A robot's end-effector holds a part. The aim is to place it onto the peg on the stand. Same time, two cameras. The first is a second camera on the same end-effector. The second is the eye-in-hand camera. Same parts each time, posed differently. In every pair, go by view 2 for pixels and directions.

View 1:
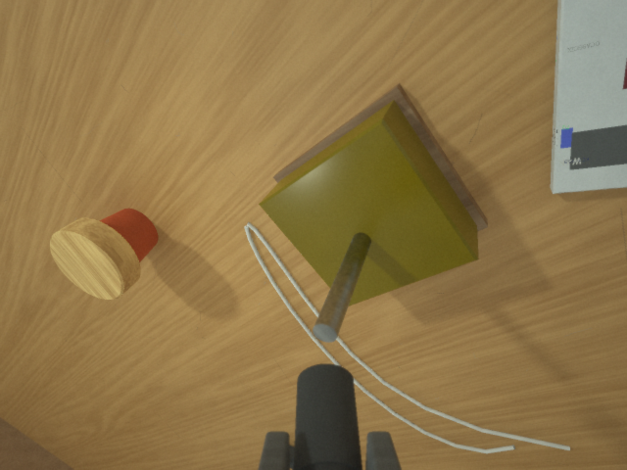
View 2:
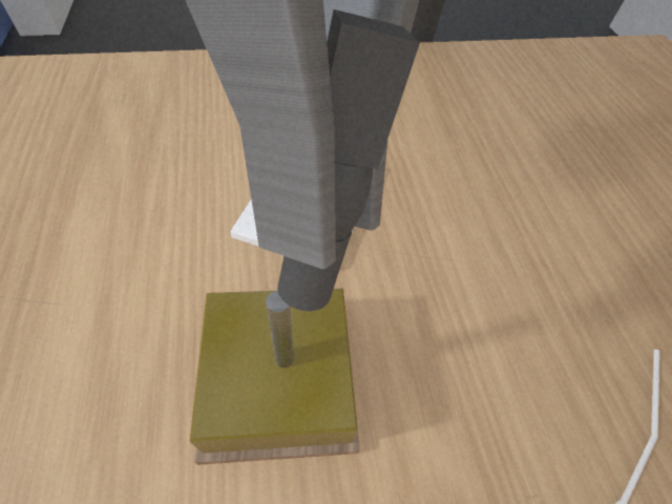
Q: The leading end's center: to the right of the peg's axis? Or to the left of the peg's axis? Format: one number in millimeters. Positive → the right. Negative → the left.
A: 7

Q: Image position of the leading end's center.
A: (304, 291)

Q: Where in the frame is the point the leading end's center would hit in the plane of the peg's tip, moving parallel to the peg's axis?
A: (304, 307)

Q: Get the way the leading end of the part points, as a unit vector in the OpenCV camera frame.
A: [-0.23, 0.75, 0.62]

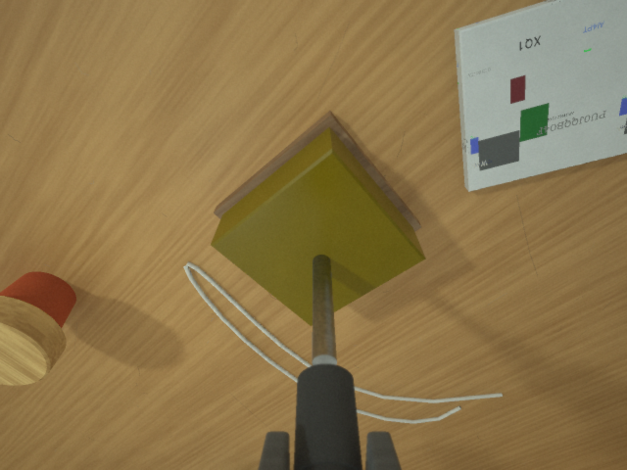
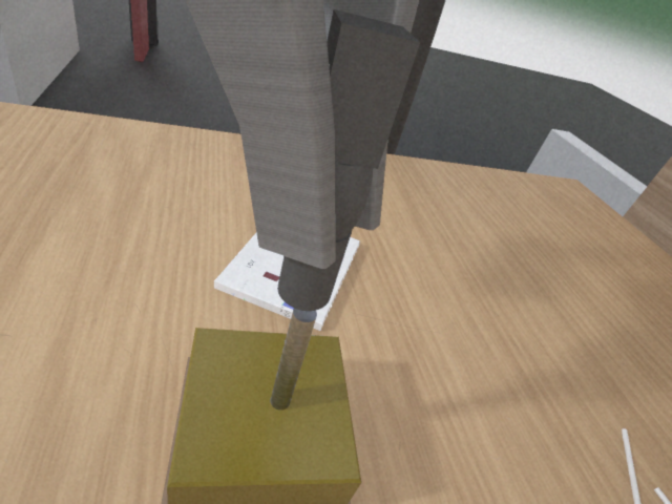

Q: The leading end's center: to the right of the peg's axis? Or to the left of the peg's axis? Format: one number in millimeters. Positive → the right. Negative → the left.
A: -2

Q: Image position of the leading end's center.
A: (304, 291)

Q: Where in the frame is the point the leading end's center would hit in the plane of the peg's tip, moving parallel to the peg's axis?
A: (299, 309)

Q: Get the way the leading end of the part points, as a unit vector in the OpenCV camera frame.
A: [-0.23, 0.75, 0.62]

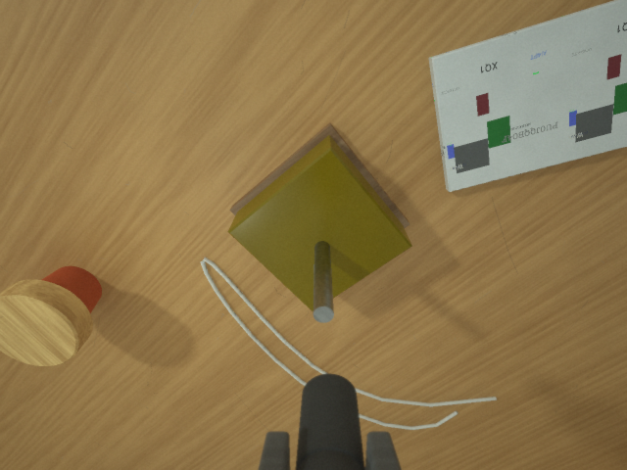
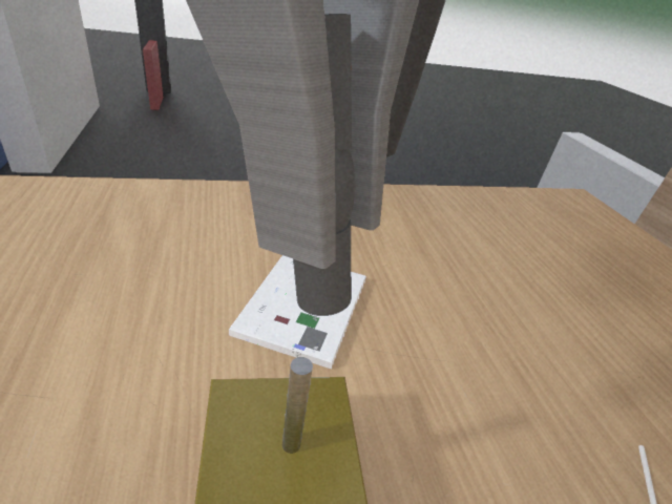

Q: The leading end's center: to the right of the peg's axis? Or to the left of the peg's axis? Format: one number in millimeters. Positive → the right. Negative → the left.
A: 4

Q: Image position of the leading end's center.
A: (324, 299)

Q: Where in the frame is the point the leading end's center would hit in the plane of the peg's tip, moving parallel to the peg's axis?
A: (313, 368)

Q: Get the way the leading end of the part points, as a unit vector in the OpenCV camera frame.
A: [0.03, 0.85, 0.53]

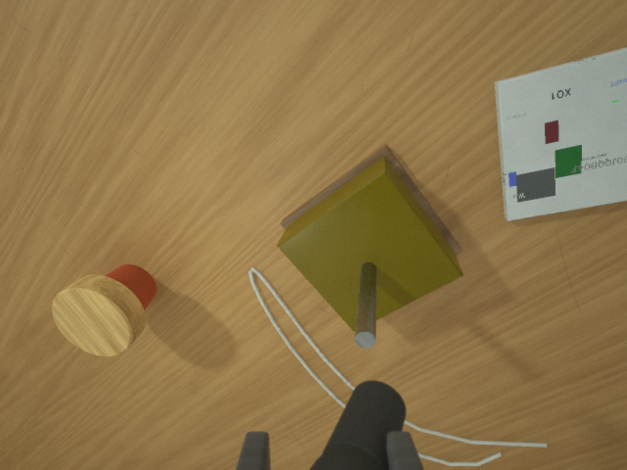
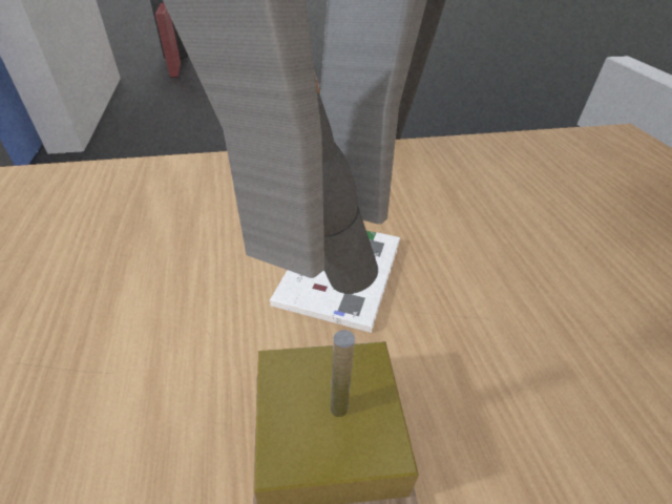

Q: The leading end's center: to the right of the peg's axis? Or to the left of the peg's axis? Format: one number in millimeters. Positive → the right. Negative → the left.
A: 1

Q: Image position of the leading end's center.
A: (353, 274)

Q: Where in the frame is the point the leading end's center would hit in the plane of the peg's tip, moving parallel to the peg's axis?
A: (349, 329)

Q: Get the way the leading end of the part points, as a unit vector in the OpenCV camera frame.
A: [0.29, 0.65, 0.70]

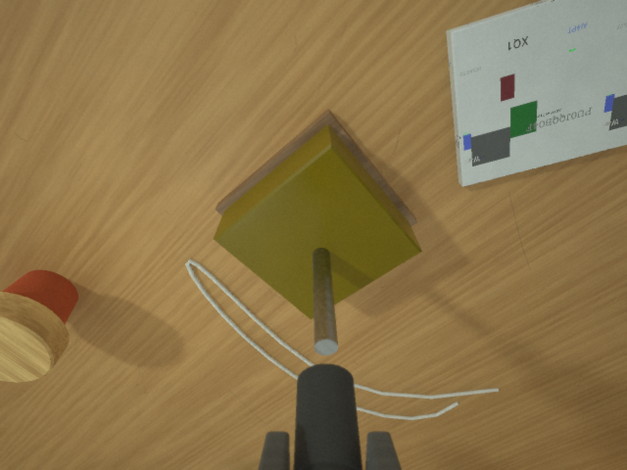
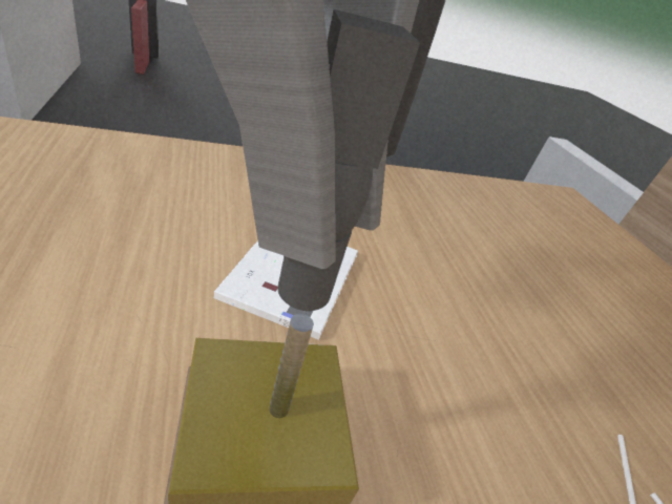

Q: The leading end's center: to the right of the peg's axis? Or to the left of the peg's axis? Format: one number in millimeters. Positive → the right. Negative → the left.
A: -2

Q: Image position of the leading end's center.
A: (304, 291)

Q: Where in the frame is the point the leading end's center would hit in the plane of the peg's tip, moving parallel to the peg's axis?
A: (296, 321)

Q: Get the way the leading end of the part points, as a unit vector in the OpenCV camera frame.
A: [-0.23, 0.75, 0.62]

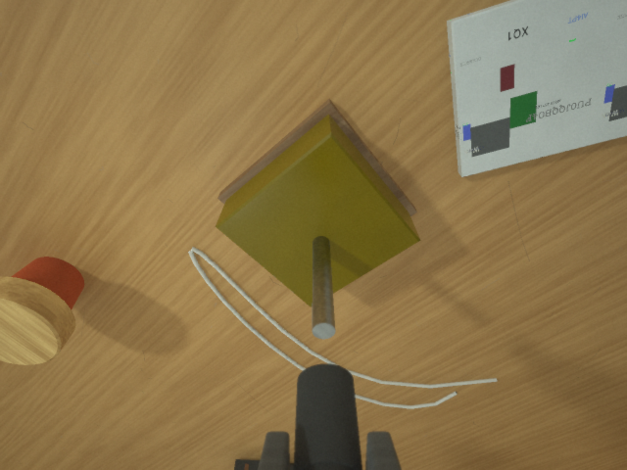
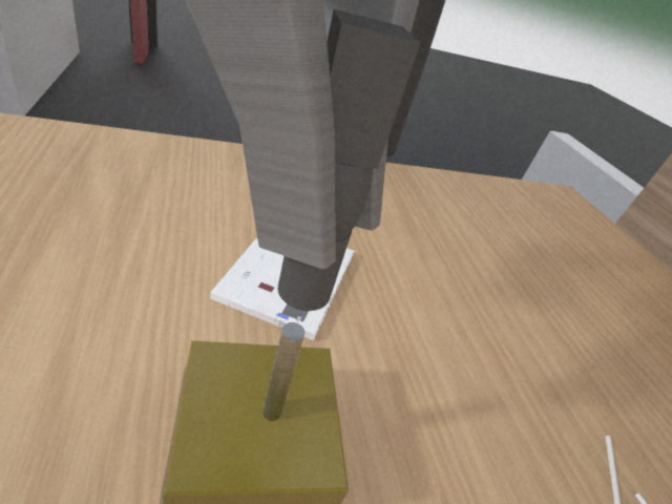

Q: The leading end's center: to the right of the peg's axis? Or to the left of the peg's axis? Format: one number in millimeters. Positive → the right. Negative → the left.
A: 0

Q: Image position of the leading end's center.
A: (304, 291)

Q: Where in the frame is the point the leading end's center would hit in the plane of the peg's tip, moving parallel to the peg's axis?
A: (293, 331)

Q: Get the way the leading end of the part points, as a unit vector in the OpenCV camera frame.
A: [-0.23, 0.75, 0.62]
